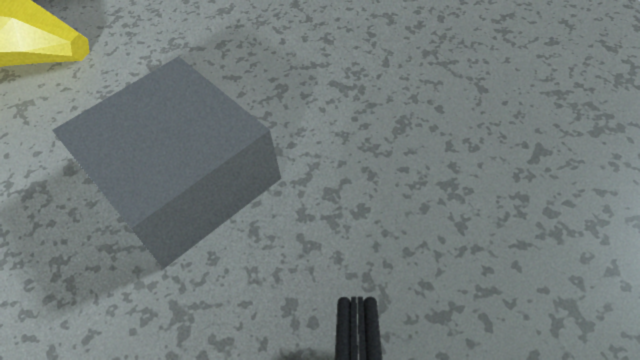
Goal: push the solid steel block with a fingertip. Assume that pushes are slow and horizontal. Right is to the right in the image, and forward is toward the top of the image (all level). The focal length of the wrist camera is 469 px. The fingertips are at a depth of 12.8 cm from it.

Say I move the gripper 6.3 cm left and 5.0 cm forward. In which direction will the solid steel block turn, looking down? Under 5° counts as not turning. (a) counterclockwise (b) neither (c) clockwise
c

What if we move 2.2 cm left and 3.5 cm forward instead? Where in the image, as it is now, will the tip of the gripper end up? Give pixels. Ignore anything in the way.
(283, 207)

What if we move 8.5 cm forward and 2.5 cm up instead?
(344, 40)

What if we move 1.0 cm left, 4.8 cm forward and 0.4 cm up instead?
(321, 165)
